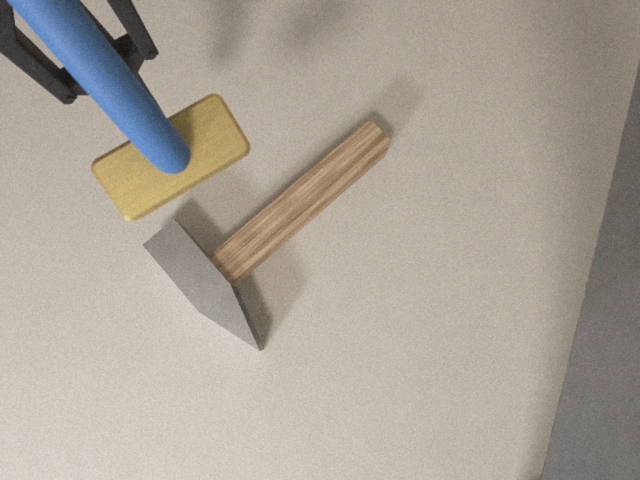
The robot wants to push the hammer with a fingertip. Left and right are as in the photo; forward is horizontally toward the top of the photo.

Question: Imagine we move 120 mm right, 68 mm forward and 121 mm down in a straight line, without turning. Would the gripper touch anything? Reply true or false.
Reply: true
